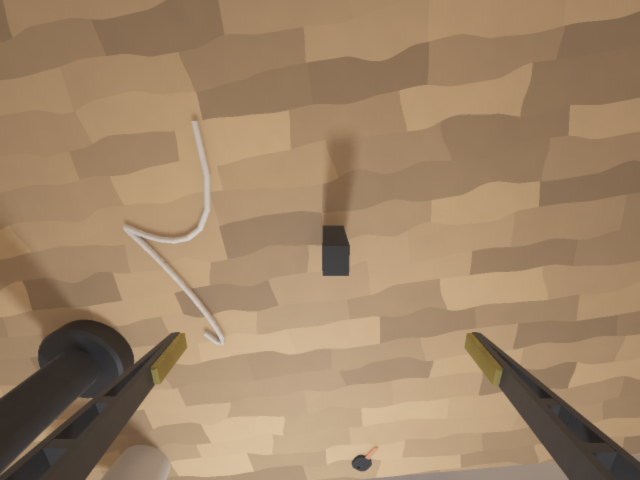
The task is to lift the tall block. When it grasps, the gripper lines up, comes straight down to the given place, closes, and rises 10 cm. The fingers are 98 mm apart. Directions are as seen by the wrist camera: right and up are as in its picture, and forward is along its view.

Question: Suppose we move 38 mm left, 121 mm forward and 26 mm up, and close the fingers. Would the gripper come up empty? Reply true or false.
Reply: true

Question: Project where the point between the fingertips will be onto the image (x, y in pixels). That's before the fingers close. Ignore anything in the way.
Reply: [275, 251]

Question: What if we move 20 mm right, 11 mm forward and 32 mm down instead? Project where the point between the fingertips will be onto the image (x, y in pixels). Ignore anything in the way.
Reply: [375, 410]

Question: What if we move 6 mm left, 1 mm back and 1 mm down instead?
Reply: [306, 342]

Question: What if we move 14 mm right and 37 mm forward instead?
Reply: [351, 311]

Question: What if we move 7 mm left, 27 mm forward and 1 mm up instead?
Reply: [307, 313]
